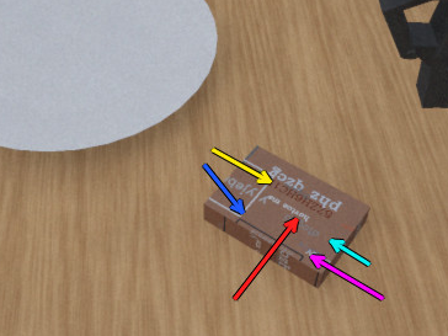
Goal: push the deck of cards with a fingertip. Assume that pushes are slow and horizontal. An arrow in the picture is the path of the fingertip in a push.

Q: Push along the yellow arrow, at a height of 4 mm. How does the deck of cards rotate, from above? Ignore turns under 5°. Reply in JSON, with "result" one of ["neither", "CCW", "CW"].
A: {"result": "CW"}

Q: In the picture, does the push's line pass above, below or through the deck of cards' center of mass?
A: Above it

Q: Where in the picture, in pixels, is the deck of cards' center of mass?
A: (285, 213)

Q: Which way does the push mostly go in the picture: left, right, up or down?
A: right

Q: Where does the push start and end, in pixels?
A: From (213, 150) to (269, 181)
